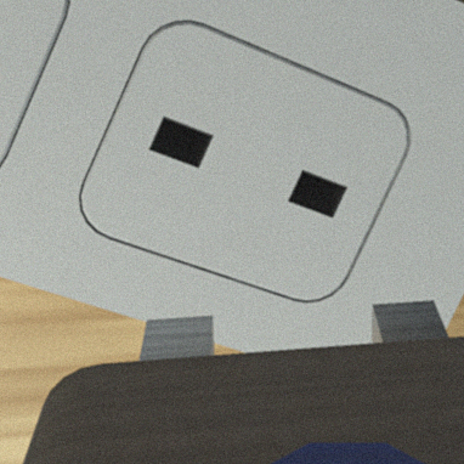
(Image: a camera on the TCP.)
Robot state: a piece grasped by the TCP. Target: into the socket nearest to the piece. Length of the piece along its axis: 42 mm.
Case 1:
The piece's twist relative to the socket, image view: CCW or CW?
CCW
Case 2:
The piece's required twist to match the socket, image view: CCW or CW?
CW
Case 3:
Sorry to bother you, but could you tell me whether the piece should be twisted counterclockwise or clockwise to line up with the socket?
Clockwise
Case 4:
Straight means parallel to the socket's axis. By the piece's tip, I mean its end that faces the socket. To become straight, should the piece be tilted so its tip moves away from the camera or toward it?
It should be tilted so its tip moves away from the camera.
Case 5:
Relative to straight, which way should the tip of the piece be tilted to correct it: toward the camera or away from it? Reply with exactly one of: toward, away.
away
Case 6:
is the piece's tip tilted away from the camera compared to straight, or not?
no
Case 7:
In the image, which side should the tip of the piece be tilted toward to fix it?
Left
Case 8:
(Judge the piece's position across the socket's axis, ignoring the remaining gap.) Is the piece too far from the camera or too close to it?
Too far from the camera, by 3 mm.
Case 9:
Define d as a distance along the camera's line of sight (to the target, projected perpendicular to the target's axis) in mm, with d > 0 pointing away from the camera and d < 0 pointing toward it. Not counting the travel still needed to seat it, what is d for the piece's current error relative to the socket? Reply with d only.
3
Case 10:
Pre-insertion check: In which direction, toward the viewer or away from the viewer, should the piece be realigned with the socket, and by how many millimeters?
Toward the viewer, 3 mm
